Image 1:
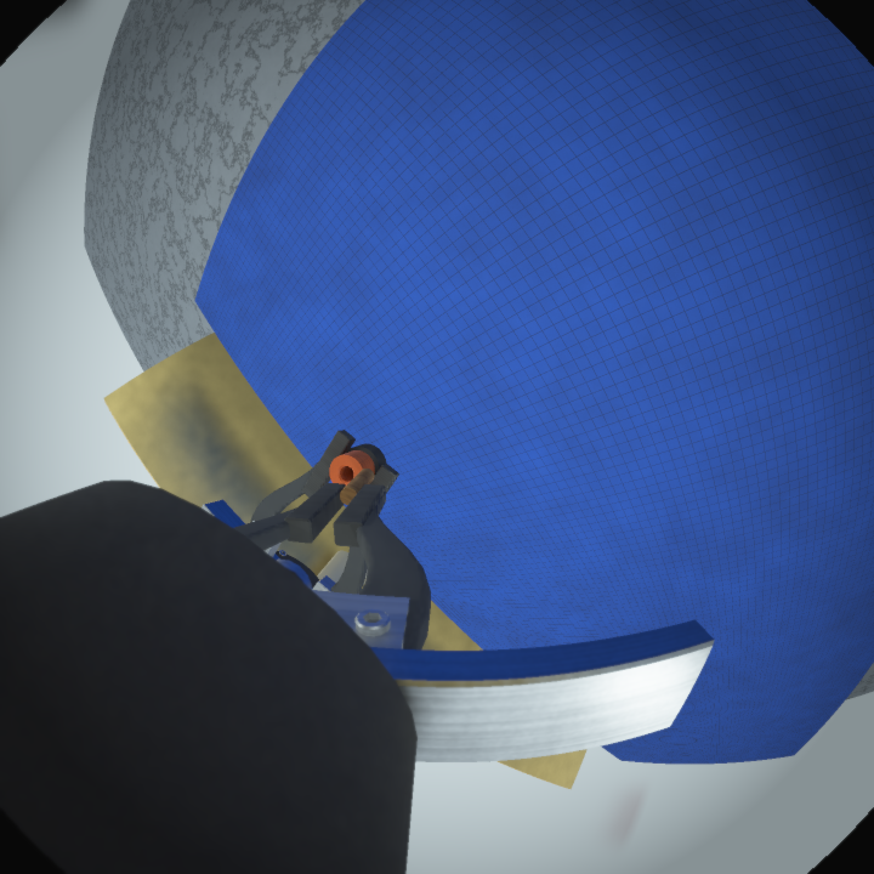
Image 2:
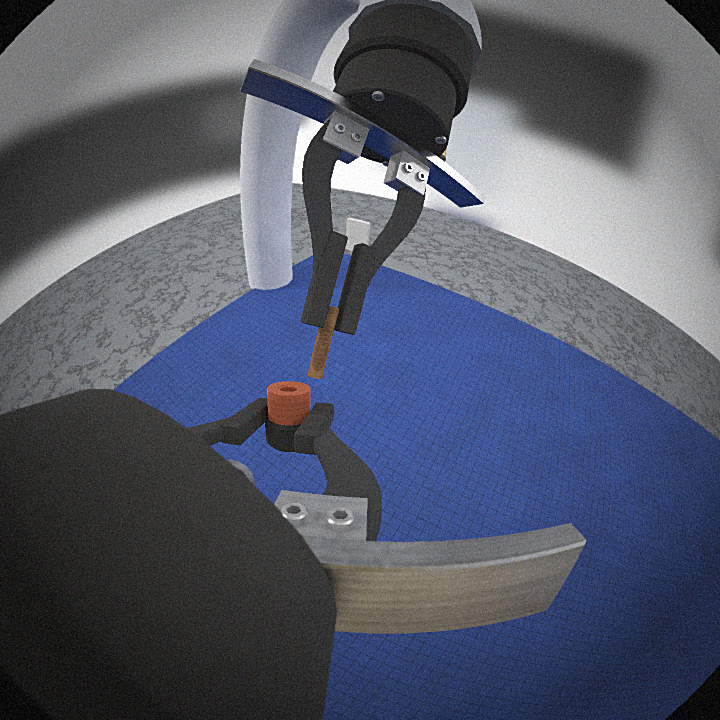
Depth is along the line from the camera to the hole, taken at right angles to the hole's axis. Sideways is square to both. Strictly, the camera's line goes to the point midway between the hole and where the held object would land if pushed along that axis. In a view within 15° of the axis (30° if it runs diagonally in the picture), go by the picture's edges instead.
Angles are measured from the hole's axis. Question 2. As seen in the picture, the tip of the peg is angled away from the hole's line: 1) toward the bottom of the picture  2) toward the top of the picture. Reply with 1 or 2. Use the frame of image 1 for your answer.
2
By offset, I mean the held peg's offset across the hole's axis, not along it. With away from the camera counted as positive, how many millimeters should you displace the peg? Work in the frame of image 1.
11 mm
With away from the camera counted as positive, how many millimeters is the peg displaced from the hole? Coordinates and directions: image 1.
-11 mm
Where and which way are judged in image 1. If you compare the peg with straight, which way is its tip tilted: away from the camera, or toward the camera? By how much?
Away from the camera, 11 degrees
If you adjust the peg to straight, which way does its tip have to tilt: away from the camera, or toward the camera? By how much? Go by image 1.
Toward the camera, 11 degrees
